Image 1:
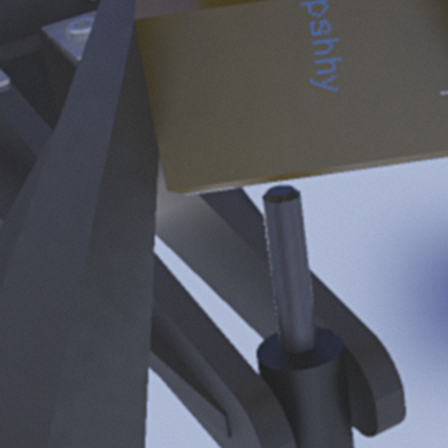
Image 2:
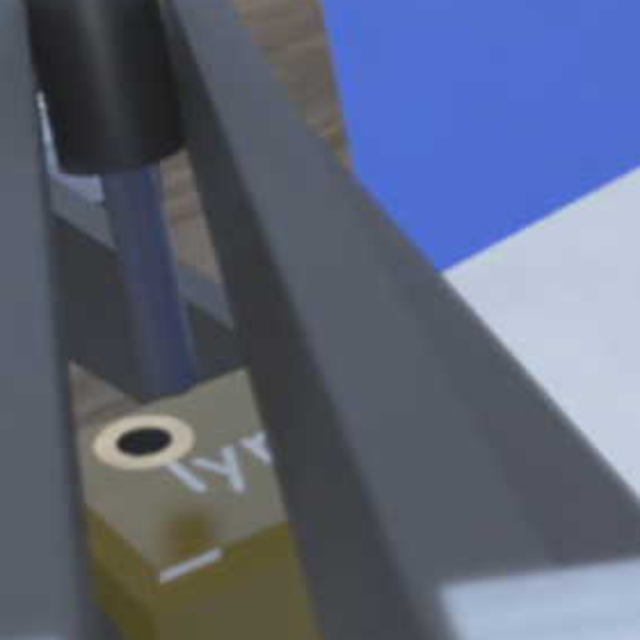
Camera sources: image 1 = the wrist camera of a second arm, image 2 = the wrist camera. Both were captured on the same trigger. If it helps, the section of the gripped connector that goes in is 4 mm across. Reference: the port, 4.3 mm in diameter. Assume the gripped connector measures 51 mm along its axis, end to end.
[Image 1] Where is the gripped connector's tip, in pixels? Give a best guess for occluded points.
(280, 189)
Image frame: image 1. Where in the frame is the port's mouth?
(263, 160)
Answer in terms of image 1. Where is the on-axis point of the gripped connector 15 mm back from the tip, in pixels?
(296, 322)
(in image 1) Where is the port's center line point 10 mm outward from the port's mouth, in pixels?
(276, 247)
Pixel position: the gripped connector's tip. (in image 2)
(174, 389)
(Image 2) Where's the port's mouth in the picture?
(143, 441)
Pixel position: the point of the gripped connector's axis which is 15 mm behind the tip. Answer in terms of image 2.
(131, 194)
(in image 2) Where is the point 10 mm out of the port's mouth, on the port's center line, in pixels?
(128, 323)
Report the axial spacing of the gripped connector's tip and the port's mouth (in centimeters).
0.56
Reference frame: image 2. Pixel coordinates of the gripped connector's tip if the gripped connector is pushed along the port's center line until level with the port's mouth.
(182, 455)
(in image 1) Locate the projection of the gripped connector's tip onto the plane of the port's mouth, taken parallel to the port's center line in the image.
(273, 141)
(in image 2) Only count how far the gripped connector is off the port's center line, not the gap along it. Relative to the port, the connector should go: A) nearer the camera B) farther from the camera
B
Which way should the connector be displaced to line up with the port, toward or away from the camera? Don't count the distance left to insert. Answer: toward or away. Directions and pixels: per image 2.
away
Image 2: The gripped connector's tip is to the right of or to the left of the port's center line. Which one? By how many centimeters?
0.27 cm right
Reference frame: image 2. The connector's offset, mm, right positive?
2.7 mm
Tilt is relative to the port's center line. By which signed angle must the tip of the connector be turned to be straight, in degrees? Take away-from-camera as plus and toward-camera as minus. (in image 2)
+6.9°
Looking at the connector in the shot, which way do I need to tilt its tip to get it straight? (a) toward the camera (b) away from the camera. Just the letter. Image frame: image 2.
b
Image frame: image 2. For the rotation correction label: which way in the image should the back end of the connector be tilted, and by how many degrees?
Right, 4.9°
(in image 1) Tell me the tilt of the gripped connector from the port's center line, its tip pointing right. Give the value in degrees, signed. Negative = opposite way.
1.4
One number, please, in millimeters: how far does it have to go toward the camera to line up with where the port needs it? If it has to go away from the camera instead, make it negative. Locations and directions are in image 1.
+3.5 mm
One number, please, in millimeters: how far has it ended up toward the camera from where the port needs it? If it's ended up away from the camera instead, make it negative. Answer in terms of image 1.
-3.5 mm
